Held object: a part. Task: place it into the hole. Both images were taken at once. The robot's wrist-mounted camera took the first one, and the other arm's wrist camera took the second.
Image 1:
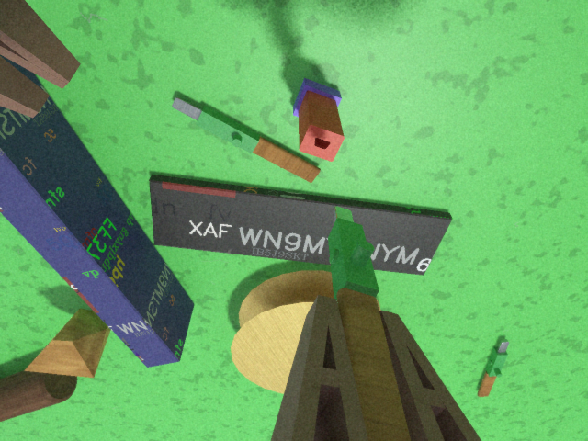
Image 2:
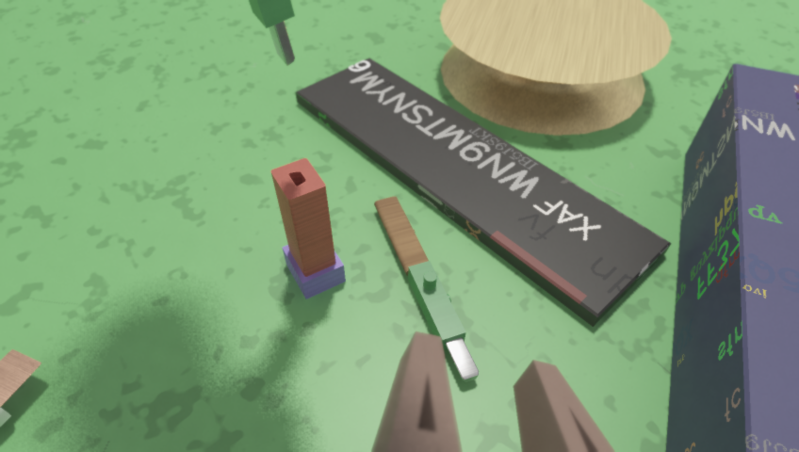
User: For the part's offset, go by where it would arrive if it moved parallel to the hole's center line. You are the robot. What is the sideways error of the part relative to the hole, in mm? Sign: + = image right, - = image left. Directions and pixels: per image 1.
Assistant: +2.8 mm

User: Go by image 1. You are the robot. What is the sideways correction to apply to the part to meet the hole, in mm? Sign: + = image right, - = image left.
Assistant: -2.8 mm

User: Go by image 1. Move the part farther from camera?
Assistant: No

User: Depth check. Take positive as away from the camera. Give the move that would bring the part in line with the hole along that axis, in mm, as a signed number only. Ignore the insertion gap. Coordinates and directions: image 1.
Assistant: -6.5

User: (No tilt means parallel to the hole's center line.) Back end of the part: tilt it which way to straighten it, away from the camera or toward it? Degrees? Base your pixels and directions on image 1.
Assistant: Away from the camera, 9°
